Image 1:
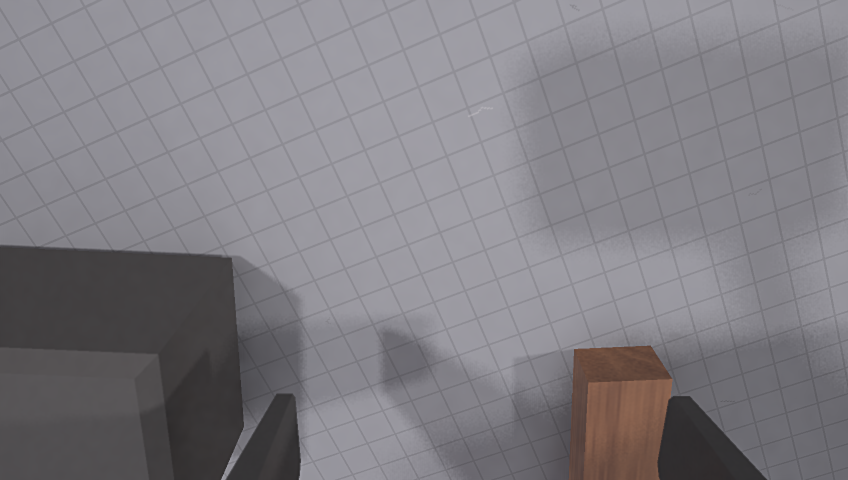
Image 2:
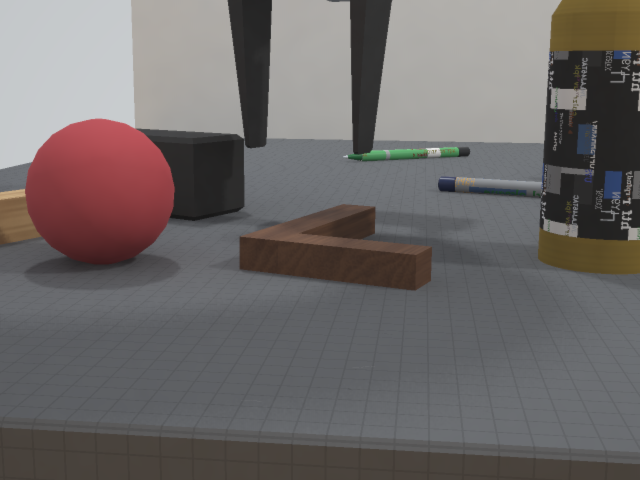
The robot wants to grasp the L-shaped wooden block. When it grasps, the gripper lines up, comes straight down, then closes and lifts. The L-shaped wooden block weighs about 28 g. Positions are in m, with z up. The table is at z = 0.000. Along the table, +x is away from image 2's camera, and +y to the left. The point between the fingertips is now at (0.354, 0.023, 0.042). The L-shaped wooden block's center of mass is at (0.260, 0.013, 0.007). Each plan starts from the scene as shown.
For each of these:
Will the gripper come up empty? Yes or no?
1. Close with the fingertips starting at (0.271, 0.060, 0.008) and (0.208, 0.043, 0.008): Yes
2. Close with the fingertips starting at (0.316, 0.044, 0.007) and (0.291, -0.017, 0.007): No
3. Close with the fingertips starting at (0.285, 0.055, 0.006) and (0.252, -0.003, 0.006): No
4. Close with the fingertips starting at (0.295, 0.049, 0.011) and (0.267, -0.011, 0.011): No
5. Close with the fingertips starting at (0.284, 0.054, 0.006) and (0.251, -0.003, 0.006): No
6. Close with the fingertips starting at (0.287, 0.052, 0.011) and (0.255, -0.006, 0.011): No
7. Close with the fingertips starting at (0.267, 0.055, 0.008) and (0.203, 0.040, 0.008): Yes
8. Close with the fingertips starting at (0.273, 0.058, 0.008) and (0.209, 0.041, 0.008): Yes
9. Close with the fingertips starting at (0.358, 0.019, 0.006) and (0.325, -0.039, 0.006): Yes
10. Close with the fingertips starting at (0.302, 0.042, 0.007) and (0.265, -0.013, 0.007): No
